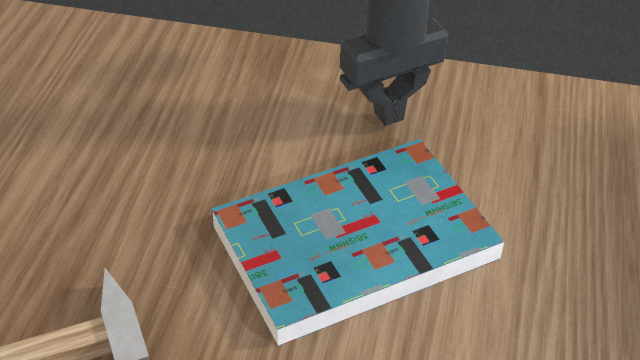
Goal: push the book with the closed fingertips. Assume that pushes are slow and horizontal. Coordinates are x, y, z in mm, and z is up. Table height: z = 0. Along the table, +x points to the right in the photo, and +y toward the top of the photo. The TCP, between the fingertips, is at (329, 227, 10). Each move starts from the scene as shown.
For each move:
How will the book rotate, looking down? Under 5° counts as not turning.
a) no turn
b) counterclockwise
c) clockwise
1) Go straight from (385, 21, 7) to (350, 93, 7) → b
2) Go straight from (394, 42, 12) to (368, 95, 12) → b
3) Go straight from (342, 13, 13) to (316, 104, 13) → b
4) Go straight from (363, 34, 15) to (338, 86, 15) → b
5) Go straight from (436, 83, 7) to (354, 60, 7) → c
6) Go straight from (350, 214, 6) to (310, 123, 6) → c
